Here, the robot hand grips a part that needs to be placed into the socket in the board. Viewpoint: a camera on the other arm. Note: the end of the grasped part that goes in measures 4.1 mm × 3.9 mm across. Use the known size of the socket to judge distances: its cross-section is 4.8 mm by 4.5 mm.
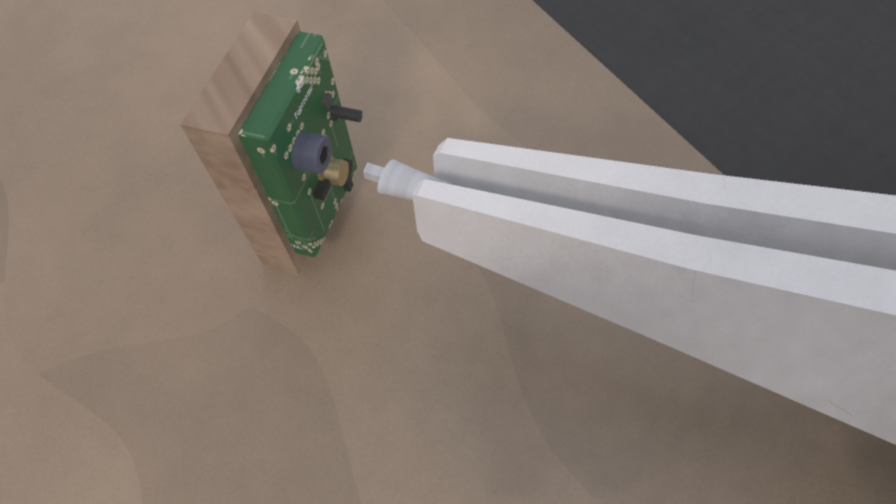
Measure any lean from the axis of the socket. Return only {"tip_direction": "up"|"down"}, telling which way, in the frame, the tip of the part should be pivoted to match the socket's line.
{"tip_direction": "down"}
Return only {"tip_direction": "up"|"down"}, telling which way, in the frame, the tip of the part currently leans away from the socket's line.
{"tip_direction": "up"}
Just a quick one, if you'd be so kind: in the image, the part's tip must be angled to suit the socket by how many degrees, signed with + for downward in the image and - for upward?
+6°
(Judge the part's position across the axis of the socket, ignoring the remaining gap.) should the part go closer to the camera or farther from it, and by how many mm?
closer to the camera, 2.1 mm
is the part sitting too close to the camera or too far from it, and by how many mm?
too far from the camera, 2.1 mm
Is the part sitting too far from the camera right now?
Yes
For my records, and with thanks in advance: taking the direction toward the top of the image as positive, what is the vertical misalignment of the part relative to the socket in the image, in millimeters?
-1.3 mm
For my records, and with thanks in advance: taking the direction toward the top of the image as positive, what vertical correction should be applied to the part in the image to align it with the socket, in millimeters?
+1.3 mm
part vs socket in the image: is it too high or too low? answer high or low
low
